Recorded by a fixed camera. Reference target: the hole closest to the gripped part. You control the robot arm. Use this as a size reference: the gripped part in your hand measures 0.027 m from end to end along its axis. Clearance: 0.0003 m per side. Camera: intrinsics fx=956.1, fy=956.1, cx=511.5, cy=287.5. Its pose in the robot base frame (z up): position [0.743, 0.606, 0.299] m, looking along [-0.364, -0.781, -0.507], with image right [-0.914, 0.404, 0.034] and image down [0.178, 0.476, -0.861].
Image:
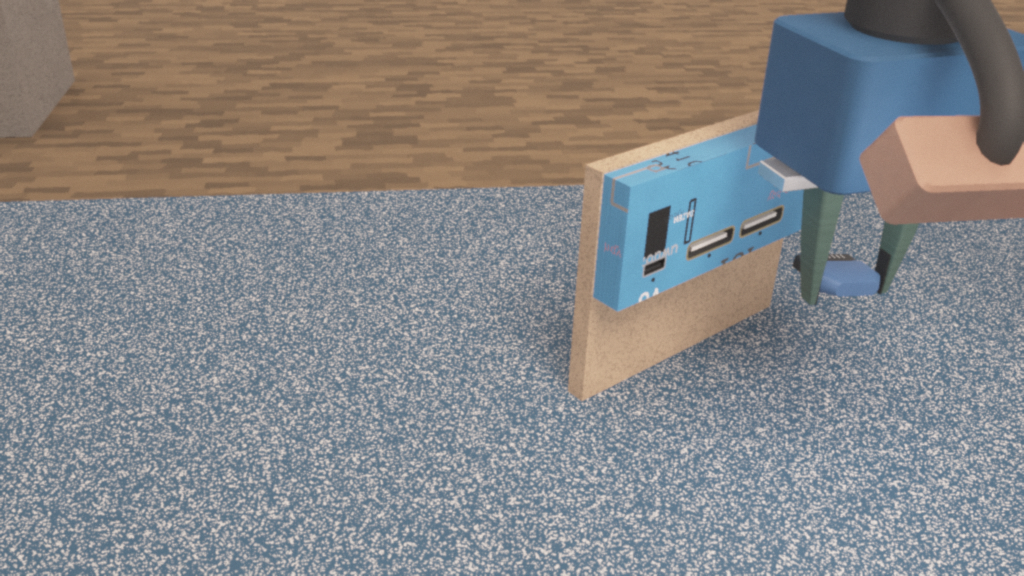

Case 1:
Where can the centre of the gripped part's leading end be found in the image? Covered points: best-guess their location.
x=820, y=260
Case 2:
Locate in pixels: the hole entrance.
x=762, y=221
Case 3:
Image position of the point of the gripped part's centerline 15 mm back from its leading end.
x=840, y=276
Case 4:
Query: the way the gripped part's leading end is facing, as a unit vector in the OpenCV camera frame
[-0.32, -0.48, 0.82]
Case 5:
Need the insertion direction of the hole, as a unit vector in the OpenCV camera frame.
[-0.64, -0.41, 0.65]
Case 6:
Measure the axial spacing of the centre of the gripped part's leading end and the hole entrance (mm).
31.3
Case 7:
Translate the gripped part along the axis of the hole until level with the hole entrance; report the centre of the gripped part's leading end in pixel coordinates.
x=763, y=234
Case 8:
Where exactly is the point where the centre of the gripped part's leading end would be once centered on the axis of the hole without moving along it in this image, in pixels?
x=819, y=247
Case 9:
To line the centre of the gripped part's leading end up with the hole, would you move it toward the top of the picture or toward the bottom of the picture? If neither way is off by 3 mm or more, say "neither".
Up
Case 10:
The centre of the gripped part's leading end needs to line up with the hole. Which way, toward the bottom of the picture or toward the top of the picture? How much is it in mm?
5.0 mm up
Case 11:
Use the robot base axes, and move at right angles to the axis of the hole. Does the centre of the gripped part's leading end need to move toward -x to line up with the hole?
No
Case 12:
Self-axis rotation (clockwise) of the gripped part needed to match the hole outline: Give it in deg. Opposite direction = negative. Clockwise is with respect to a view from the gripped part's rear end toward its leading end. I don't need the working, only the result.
-7
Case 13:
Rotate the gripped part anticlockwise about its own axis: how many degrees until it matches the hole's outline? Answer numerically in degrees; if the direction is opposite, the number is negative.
7
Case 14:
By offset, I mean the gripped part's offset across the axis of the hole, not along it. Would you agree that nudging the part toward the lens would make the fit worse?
No
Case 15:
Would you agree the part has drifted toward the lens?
No
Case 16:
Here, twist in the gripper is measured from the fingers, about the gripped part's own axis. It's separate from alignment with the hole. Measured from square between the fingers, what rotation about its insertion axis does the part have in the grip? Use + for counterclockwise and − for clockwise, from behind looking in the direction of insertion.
-7°
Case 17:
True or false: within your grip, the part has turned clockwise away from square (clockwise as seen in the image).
True
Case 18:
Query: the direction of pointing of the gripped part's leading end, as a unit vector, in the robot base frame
[-0.09, -1.00, -0.01]
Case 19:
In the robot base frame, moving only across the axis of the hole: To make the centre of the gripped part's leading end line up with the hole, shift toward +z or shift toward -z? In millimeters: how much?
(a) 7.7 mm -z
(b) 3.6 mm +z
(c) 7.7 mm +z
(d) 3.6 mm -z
c
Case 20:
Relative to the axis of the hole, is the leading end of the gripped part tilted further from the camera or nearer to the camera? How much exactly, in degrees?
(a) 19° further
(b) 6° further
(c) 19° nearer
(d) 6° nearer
a
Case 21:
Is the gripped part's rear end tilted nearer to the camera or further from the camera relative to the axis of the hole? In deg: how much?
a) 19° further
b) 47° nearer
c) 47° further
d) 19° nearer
d
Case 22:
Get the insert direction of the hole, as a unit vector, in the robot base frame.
[0.27, -0.96, 0.00]
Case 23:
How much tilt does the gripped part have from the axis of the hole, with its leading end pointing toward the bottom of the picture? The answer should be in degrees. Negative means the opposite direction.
-10
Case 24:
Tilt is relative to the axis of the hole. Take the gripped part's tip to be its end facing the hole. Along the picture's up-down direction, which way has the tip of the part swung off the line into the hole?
Upward
